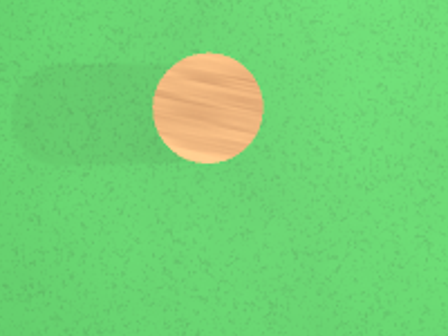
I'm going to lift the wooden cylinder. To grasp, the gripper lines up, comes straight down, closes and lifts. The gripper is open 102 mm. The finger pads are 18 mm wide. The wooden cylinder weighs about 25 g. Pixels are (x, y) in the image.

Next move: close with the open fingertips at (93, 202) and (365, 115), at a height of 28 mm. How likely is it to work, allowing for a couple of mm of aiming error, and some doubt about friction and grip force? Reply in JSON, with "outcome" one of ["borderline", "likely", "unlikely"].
{"outcome": "borderline"}
